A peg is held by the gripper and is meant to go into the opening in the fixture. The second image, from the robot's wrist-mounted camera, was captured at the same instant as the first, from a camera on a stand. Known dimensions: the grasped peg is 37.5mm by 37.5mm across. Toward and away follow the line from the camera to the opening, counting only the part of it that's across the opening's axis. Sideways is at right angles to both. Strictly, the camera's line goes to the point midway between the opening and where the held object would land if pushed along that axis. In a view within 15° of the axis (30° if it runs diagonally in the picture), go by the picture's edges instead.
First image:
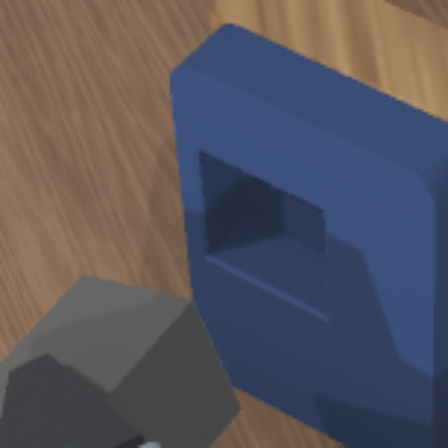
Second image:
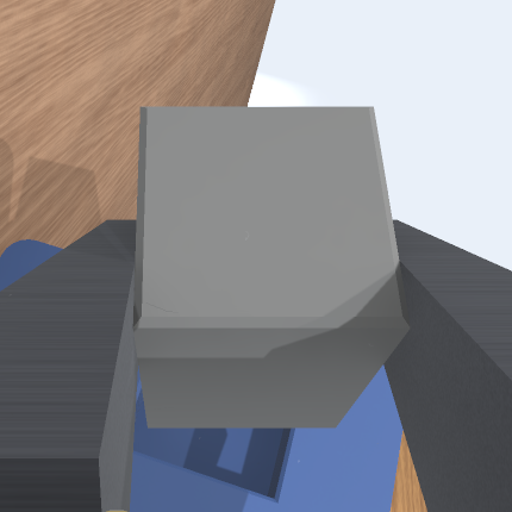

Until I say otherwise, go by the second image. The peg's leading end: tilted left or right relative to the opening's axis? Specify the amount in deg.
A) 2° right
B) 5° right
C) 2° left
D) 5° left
A

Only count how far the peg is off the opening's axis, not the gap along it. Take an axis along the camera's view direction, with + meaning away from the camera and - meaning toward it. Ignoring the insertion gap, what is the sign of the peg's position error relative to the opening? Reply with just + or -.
-

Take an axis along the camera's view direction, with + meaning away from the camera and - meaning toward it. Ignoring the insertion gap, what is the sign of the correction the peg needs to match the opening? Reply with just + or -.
+

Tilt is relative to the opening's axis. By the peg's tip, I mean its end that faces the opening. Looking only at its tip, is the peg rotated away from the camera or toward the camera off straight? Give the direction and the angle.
Away from the camera, 2°

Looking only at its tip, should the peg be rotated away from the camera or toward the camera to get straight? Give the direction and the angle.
Toward the camera, 2°

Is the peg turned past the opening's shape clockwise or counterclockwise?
counterclockwise

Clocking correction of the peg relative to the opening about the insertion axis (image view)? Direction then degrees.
CW 18 deg
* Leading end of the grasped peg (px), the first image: (165, 338)
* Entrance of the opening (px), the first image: (261, 235)
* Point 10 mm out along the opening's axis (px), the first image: (239, 258)
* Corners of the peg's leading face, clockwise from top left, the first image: (90, 275), (192, 300), (239, 401), (139, 374)
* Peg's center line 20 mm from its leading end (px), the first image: (118, 391)
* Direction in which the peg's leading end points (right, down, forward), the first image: [0.54, -0.68, 0.50]
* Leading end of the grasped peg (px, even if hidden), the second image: (237, 340)
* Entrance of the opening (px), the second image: (219, 395)
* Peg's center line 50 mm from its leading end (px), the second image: (259, 230)
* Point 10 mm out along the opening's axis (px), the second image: (222, 383)
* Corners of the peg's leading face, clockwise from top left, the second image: (156, 266), (311, 266), (327, 423), (154, 423)
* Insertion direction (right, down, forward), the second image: [-0.05, 0.52, 0.85]
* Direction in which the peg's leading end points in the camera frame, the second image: [0.00, 0.50, 0.86]
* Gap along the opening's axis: 4.3 cm
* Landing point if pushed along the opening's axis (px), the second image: (218, 399)
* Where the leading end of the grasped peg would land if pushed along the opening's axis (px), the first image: (265, 236)
